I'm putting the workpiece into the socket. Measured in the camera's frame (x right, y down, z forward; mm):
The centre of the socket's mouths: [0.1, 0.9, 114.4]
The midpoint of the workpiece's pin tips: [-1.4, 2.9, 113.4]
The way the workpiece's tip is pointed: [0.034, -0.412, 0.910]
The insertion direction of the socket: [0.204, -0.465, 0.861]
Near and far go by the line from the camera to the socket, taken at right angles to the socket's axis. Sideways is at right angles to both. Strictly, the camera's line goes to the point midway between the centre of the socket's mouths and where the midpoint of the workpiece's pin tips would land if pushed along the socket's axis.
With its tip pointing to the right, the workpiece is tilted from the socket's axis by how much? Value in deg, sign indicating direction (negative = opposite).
-8
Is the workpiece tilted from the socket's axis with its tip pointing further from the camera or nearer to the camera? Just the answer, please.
further
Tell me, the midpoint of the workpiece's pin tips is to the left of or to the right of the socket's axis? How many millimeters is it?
0.6 mm left
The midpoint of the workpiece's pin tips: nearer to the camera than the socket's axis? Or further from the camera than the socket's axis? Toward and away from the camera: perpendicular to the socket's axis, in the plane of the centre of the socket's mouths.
further
